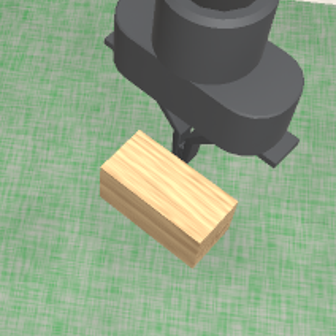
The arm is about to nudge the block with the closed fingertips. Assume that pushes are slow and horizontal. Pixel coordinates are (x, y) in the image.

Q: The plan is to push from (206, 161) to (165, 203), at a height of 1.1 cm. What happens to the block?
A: It slides along with almost no turn.
